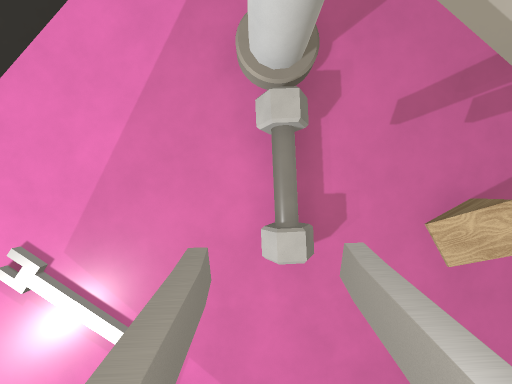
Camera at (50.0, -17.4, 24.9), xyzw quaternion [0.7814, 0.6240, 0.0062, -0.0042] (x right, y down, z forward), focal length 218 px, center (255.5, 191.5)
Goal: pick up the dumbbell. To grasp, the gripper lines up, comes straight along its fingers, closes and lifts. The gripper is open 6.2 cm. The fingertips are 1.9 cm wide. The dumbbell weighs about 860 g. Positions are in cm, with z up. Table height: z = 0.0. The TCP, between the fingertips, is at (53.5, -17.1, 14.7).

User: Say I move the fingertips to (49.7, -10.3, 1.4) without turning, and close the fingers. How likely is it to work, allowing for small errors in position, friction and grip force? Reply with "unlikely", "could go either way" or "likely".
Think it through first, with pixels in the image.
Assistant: Open fingertips: (286, 174) and (343, 173)
Their height above the table: 1.4 cm
Way in: a finger hits the dumbbell at (287, 190).
Answer: unlikely

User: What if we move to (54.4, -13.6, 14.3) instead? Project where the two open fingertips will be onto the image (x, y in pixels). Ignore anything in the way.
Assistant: (284, 263) and (410, 259)

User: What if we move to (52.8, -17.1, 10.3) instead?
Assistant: (220, 231) and (312, 229)

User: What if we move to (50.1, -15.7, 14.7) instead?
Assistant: (222, 186) and (354, 183)

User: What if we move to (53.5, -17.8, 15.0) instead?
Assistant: (193, 269) and (328, 265)

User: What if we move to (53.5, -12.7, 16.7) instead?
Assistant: (312, 256) and (474, 251)

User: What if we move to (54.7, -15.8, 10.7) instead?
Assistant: (243, 257) and (338, 254)

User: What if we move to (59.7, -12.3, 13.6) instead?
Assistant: (329, 351) and (445, 347)

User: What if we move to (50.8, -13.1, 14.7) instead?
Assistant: (279, 188) and (410, 185)
